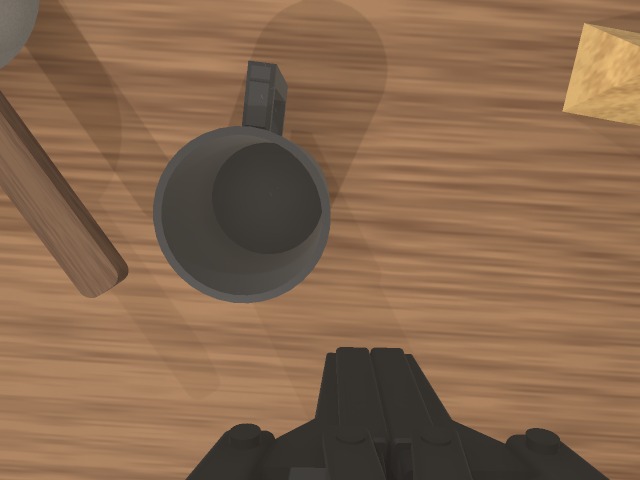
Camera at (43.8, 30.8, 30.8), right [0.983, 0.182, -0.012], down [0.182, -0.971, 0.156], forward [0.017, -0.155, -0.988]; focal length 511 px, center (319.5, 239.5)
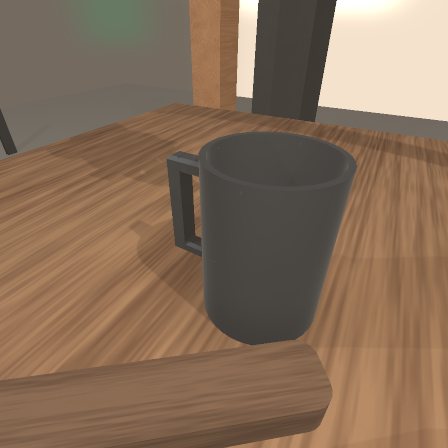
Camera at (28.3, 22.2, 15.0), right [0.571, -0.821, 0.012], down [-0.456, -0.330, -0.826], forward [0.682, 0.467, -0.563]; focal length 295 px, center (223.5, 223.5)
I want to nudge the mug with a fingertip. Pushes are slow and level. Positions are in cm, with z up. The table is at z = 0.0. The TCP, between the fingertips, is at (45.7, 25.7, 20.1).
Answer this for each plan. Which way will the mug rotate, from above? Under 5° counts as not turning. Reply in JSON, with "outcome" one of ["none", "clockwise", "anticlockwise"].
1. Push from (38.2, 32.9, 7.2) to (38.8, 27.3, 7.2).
{"outcome": "anticlockwise"}
